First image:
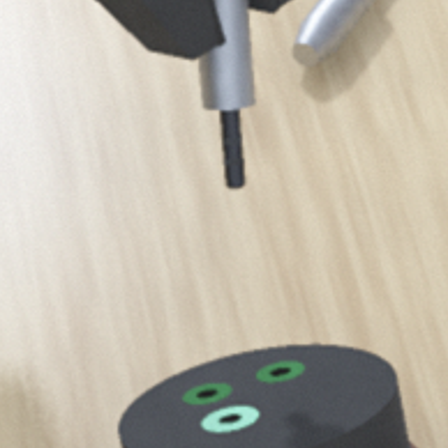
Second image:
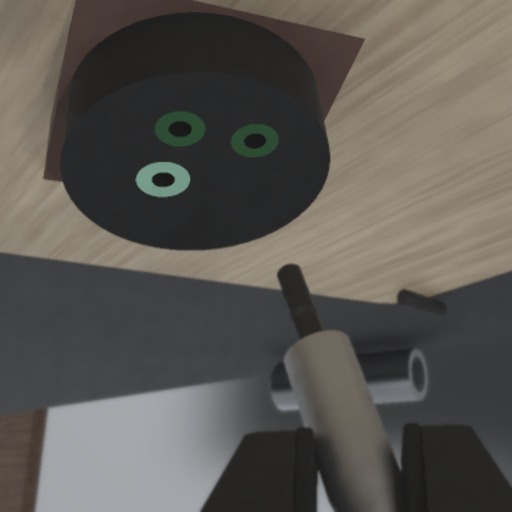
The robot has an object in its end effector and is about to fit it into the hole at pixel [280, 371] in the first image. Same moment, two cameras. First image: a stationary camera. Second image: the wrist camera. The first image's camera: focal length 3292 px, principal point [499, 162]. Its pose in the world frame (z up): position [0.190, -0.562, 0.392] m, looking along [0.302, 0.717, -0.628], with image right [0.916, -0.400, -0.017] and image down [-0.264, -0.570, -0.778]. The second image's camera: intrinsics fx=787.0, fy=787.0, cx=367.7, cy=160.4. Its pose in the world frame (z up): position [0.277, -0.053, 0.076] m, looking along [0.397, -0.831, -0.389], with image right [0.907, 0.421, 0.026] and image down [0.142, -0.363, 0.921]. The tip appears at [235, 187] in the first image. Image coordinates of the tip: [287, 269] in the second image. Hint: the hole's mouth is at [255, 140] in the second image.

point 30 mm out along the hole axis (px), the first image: [247, 206]
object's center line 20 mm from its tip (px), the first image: [226, 69]
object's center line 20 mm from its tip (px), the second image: [331, 391]
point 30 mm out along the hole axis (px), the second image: [271, 285]
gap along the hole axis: 31.4 mm
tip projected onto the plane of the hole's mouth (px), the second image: [267, 115]
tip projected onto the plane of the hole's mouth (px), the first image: [270, 359]
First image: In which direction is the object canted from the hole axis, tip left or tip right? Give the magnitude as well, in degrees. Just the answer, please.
6° left
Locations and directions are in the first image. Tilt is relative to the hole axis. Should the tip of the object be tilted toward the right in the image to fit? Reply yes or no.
yes
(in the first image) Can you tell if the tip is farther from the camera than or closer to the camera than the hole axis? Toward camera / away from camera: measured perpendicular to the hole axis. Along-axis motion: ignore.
farther
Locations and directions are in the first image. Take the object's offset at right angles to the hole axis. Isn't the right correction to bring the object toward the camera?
Yes
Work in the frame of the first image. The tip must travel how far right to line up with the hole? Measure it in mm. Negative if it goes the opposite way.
1.2
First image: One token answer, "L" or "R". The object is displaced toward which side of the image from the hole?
L
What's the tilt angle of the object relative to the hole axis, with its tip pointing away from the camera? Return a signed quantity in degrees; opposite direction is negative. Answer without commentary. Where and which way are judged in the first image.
-8
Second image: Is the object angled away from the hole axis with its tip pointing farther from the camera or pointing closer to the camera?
farther
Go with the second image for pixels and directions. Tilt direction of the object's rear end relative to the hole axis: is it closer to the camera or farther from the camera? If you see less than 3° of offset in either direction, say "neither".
neither
